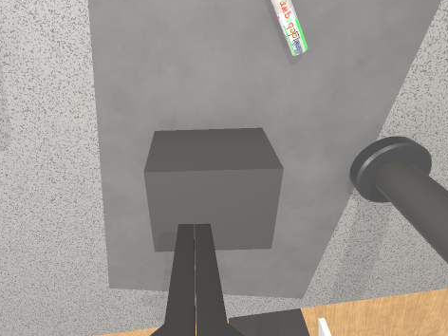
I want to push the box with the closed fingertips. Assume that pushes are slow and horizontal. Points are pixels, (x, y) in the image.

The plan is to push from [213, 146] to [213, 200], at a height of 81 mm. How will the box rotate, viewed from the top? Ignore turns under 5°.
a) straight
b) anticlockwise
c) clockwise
a
